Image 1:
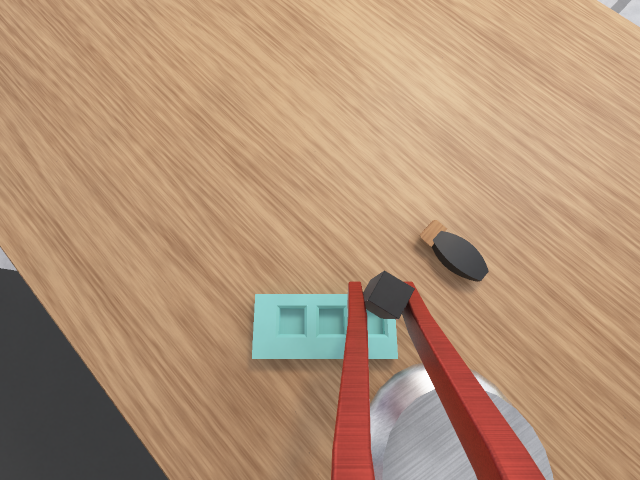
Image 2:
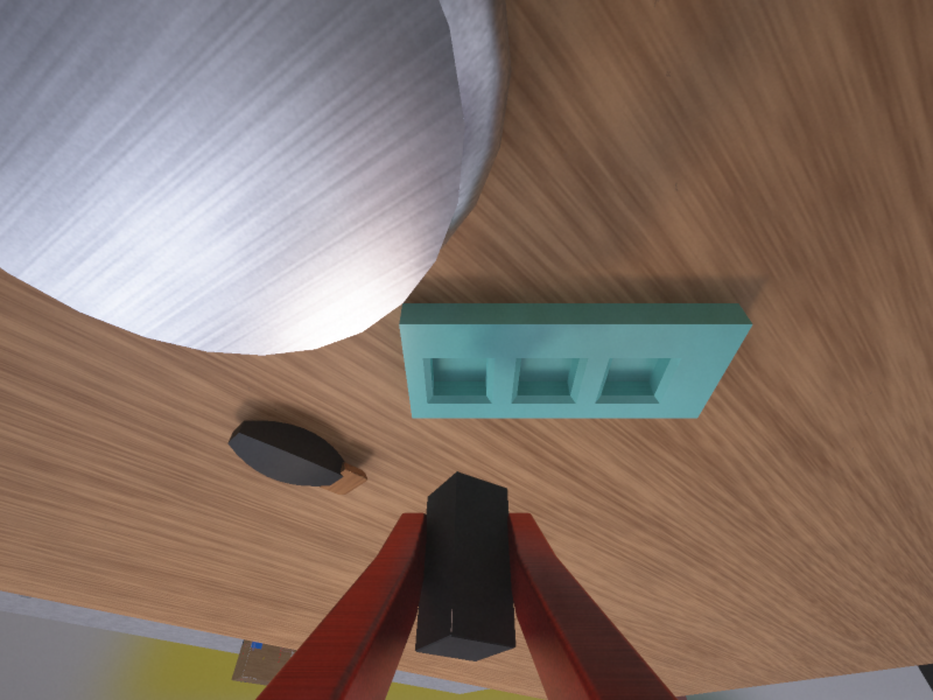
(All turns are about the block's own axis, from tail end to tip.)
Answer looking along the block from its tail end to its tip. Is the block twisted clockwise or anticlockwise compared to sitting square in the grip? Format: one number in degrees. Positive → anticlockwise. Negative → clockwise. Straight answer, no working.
-31.6

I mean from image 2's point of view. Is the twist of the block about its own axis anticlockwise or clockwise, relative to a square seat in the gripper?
Clockwise

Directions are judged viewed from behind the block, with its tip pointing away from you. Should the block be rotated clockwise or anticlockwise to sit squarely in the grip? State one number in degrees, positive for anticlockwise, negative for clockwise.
31.6
